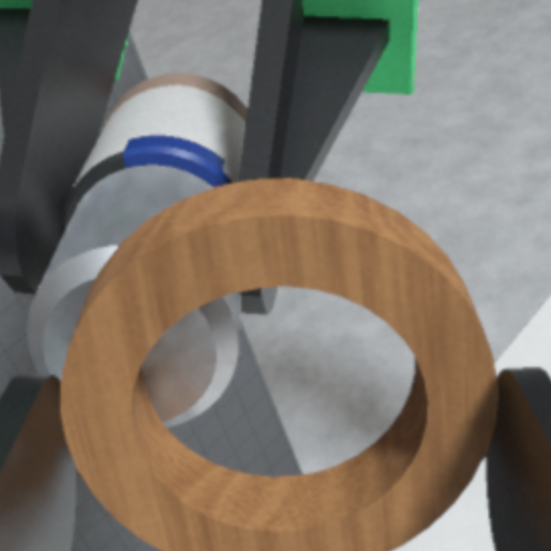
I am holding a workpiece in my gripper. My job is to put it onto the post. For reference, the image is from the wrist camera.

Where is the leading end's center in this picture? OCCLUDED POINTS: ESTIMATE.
[278, 368]
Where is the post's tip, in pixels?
[128, 353]
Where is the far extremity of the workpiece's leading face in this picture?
[254, 522]
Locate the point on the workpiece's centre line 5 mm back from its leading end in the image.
[279, 396]
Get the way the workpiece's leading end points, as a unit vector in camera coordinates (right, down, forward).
[-0.03, -0.35, 0.94]
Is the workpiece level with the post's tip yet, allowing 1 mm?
yes
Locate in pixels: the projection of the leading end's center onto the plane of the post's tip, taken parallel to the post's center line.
[278, 366]
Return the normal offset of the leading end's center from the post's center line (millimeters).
14.4 mm
